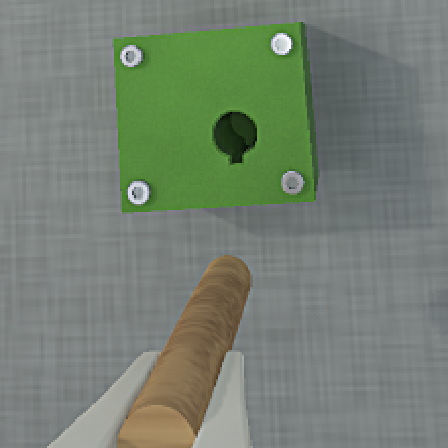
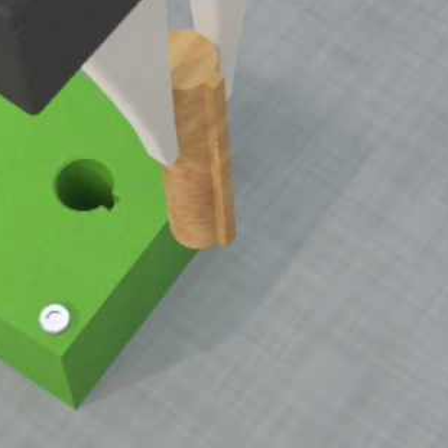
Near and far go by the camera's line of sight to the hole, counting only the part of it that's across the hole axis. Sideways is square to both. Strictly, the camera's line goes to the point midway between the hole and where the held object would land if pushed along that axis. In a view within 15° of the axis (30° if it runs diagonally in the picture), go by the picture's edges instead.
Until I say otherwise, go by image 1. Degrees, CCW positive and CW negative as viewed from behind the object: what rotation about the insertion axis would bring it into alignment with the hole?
2°

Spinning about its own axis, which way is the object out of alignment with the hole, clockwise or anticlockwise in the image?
It's out clockwise.

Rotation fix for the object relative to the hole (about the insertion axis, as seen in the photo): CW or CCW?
CCW

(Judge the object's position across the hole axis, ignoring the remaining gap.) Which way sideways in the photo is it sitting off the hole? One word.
right

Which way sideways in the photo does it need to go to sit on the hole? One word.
left

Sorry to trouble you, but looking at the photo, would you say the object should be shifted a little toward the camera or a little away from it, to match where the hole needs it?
toward

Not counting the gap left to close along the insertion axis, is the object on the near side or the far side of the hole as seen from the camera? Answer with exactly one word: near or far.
far

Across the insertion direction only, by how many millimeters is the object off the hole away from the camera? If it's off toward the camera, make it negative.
+25 mm
